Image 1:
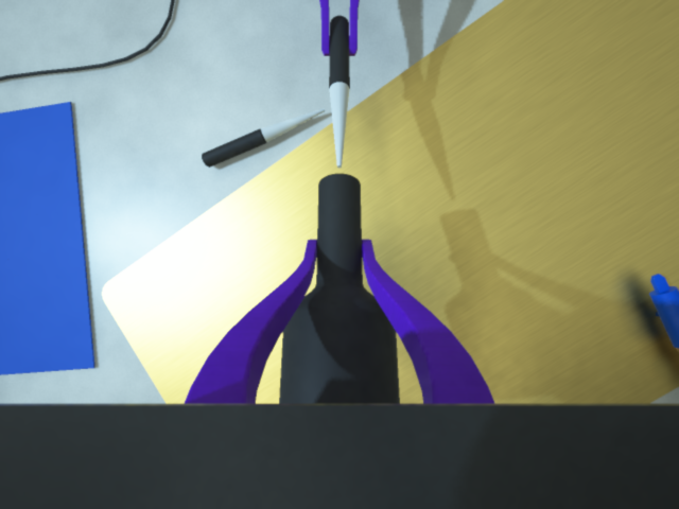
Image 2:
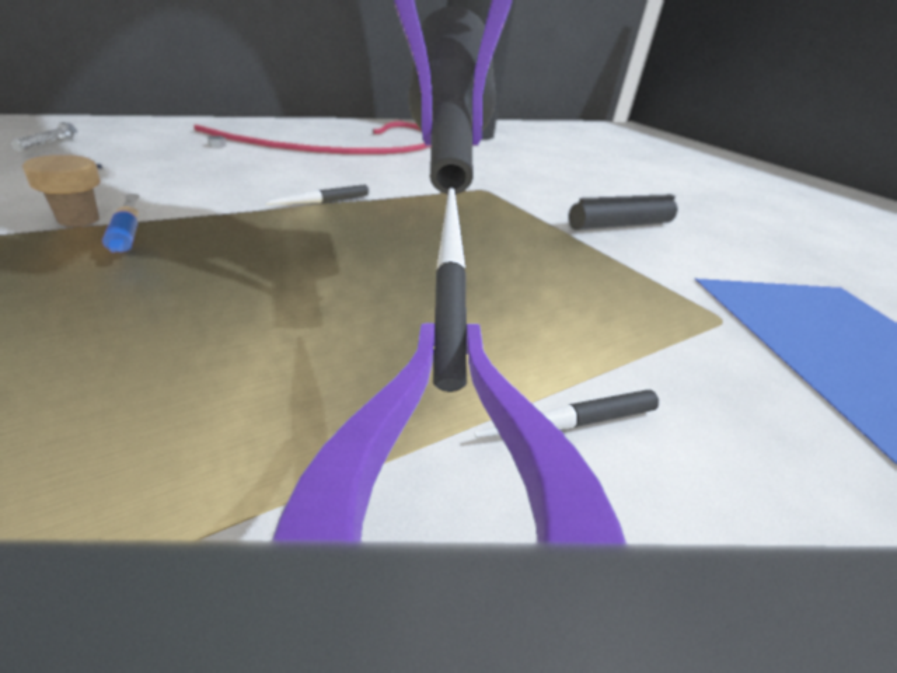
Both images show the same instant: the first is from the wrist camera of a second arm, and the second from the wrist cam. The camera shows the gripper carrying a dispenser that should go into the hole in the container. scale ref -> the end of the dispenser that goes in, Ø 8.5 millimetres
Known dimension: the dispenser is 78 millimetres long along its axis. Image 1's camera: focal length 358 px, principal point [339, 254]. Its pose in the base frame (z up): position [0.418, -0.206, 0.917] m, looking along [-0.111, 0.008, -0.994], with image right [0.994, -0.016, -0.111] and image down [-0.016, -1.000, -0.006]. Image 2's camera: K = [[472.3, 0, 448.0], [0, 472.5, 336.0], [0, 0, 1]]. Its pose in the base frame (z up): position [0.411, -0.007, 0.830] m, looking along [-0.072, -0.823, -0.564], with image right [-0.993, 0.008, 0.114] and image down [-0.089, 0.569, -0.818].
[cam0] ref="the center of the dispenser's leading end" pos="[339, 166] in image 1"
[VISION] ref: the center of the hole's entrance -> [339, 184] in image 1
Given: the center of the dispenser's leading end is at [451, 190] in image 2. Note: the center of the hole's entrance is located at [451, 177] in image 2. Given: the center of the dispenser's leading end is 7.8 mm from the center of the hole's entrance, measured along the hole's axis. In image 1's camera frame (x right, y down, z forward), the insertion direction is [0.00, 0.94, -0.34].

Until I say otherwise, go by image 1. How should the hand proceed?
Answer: It's lined up and straight, so guide it straight in.

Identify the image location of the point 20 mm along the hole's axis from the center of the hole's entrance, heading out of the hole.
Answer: [339, 140]

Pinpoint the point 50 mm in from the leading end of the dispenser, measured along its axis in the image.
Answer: [339, 68]

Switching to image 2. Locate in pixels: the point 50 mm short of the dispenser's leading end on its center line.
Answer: [450, 301]

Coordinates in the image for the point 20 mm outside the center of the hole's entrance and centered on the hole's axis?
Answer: [451, 214]

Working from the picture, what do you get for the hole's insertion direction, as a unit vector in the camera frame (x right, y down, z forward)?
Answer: [0.01, -0.81, 0.58]

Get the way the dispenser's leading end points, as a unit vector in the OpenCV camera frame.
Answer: [0.01, -0.81, 0.58]

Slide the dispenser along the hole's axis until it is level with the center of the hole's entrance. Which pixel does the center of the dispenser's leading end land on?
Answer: [451, 177]

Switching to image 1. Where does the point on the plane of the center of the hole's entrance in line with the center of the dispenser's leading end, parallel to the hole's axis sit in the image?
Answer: [339, 184]

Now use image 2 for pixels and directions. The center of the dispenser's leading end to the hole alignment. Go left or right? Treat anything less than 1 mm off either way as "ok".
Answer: ok
